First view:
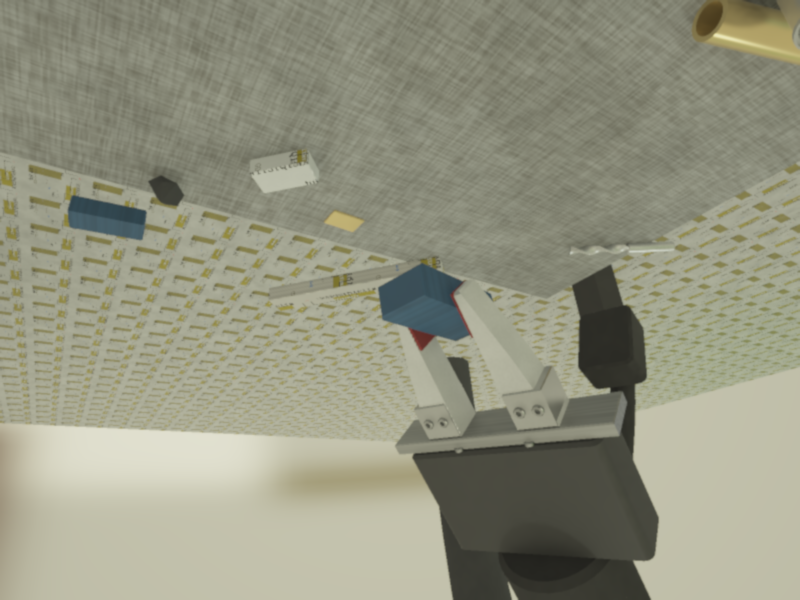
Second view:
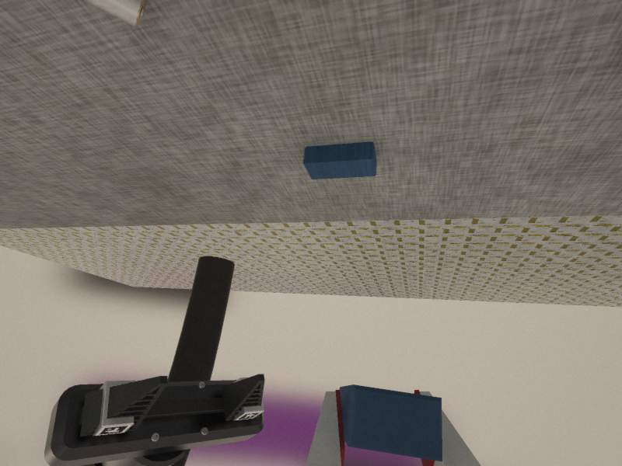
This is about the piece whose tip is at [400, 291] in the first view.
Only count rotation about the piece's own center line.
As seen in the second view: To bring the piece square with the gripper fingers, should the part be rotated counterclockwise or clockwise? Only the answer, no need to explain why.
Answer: counterclockwise

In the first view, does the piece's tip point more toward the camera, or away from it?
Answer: toward
